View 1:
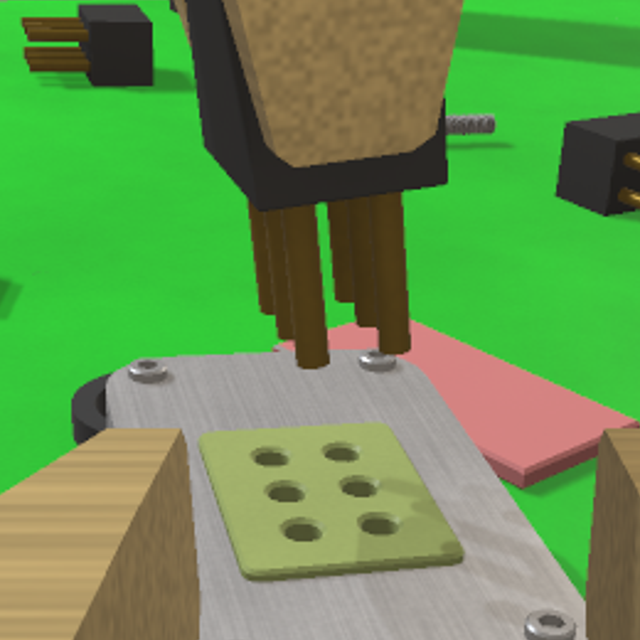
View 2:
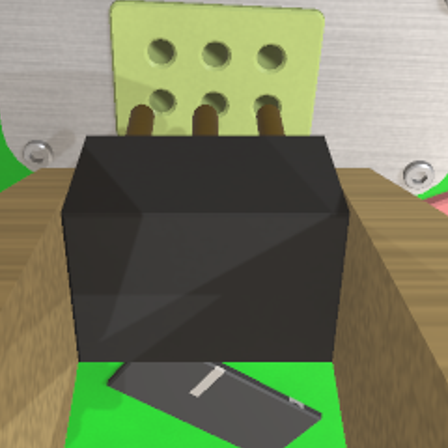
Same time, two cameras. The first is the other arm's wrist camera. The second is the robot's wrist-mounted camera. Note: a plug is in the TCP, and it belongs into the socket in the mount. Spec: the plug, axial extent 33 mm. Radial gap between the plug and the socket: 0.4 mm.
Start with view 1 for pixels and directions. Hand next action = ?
Tilt the plug's tail end 8° to the right, pivoting on its tip. Then guide it straight in.
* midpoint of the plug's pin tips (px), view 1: [332, 328]
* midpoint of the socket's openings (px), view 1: [323, 488]
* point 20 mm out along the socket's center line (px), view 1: [332, 310]
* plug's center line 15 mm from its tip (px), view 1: [319, 176]
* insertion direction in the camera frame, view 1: [-0.07, 0.85, 0.53]
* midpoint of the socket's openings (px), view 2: [214, 81]
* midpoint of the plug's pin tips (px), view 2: [205, 144]
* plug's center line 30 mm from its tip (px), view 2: [205, 276]
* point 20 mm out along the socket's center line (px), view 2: [205, 152]
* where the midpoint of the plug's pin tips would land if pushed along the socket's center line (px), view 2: [212, 81]
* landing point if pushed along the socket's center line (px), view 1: [324, 489]
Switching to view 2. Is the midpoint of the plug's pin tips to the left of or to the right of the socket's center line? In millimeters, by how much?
left, 0.2 mm
